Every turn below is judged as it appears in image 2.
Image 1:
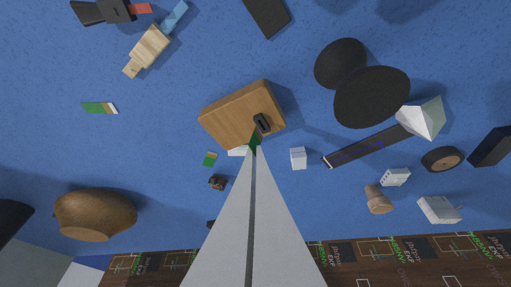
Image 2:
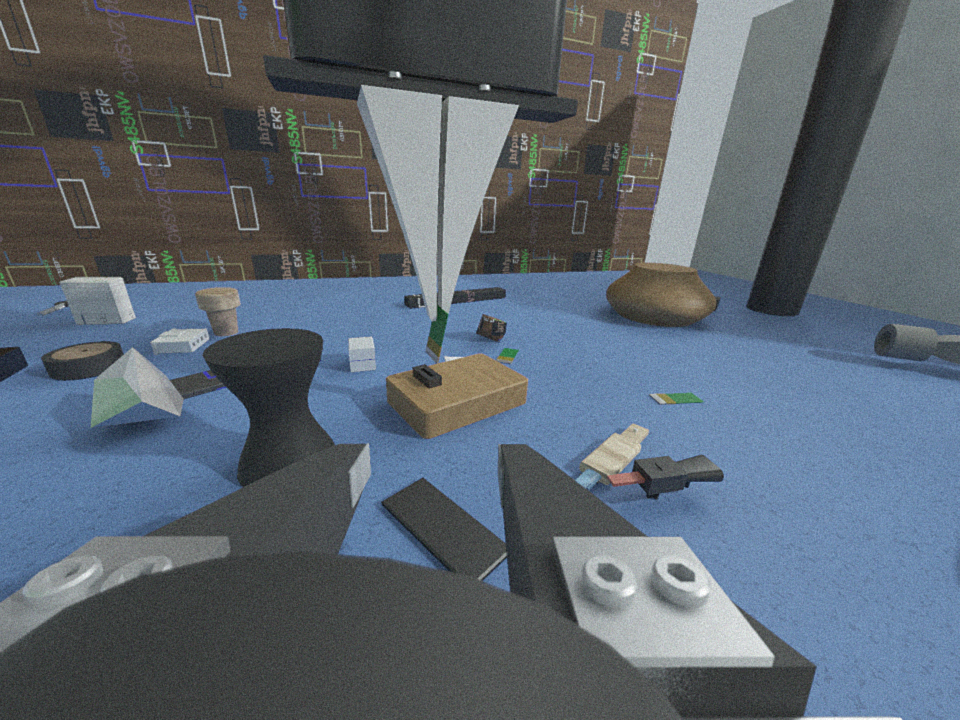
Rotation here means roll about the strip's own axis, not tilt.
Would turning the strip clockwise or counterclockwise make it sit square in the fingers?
Clockwise

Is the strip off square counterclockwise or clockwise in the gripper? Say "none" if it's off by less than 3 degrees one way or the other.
Counterclockwise
